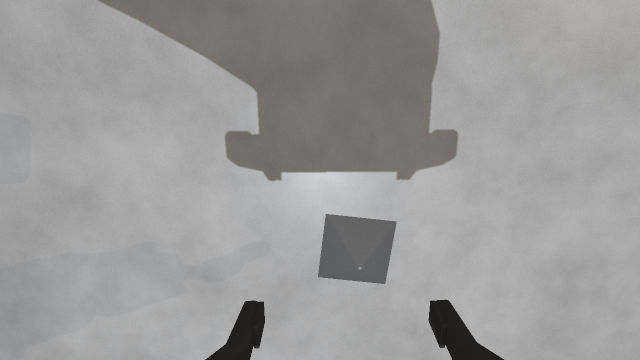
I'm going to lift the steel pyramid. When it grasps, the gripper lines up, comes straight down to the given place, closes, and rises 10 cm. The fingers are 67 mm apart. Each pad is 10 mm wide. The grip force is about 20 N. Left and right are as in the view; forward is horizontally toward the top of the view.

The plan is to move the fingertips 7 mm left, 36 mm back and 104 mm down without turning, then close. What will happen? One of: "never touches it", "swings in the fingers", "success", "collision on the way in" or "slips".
collision on the way in
